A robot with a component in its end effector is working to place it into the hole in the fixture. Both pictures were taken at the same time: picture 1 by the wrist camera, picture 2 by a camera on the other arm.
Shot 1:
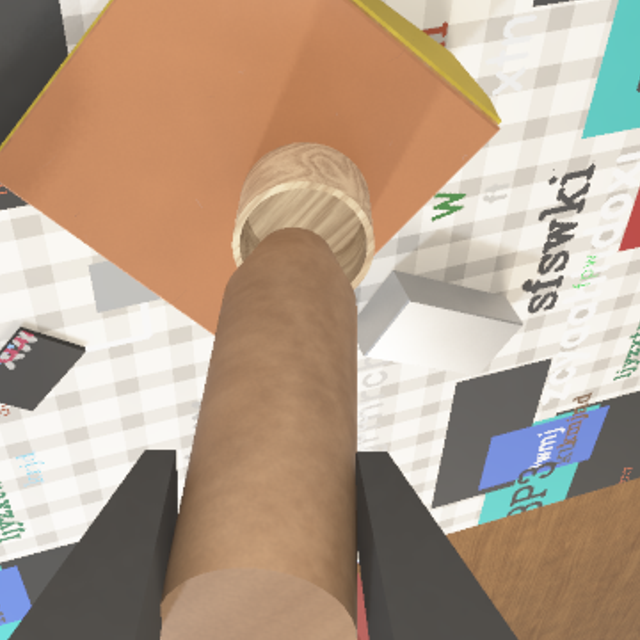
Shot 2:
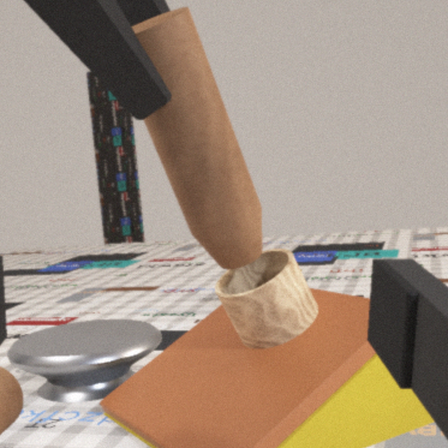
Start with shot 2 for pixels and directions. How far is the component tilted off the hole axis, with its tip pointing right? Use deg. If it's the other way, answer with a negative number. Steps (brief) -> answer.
Tip at [240, 256]
50 mm back along its center line: [193, 137]
If it were straight, that would be at [181, 141]
The difference has a component of 12.8 px right
At about 2.82 px/mm, that's 12.8 / 2.82 = 4.5 mm
Its rear end leans asin(4.5 / 50) = 5° that way, so its tip points left
Answer: -5
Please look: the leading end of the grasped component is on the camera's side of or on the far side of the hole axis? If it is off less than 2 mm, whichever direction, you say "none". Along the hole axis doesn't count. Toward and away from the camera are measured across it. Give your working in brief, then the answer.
Shot 2: tip at [240, 256], hole at [253, 272]
Shot 1: tip at [294, 259], hole at [303, 246]
Let g be the gap along the axis, d the offset away from shot 2's camera, and s the offset to the right in shot 2
s ≈ -1.7 mm
In shot 2 it looks 7.3 mm out along the axis: 0.92 g + 0.39 d = 7.3
In shot 1 it looks -1.8 mm across the axis (right is positive): 0.91 d + 0.41 s = -1.8
Solving: g = 8.4 mm, d = -1.2 mm
Answer: none
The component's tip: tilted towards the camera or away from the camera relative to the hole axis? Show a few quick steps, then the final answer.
If it were straight, the component would be seen about 69° from end-on
It's seen about 65° from end-on
Its rear end leans 69 - 65 = 4° towards the camera, so its tip points away from the camera
Answer: Away
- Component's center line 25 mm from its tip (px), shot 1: [287, 330]
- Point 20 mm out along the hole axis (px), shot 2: [231, 228]
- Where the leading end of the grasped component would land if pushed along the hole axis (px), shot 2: [250, 275]
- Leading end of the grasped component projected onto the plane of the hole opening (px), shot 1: [295, 242]
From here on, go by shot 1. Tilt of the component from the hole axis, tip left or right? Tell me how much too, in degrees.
1° right
